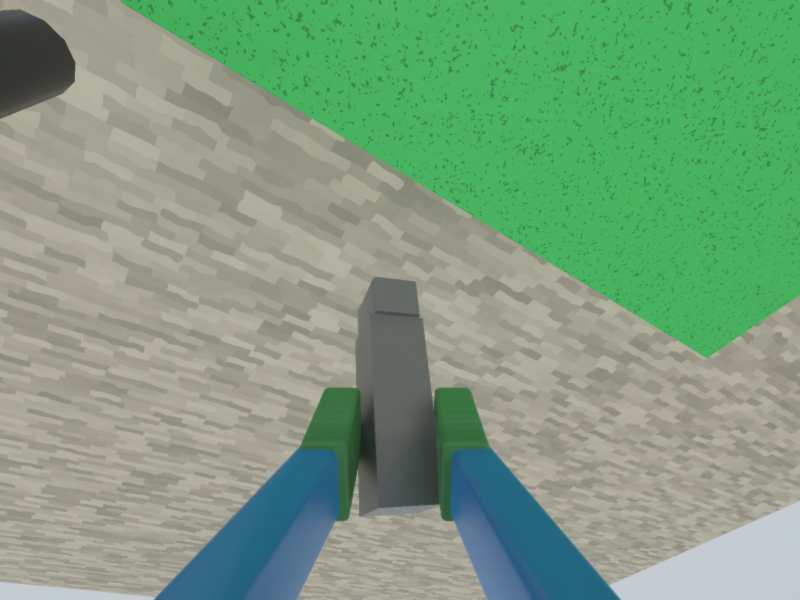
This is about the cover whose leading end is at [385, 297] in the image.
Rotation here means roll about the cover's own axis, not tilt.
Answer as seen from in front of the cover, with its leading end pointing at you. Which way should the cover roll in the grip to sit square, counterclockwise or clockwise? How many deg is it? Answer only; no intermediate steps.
Clockwise, 18.7 degrees
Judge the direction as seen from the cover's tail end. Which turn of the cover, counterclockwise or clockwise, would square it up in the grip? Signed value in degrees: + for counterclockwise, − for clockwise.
+18.7
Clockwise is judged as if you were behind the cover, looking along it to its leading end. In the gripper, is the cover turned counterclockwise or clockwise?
Clockwise
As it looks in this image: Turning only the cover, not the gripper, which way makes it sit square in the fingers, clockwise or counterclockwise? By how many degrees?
Counterclockwise, 18.7 degrees
